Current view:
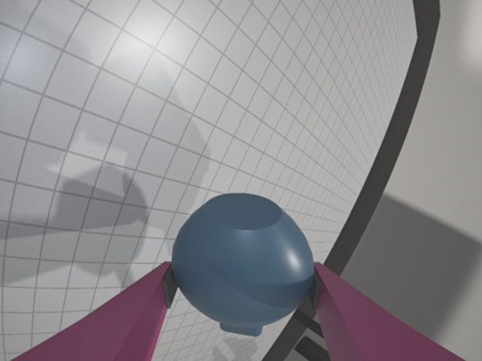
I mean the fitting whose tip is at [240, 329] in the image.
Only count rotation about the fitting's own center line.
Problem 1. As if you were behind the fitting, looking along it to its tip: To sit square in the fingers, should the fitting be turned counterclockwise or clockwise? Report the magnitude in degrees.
counterclockwise, 11 degrees

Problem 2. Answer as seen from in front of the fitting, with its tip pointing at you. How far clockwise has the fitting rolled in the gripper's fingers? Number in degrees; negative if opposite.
-11

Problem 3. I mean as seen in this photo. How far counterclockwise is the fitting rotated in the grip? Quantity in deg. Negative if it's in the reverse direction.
-11
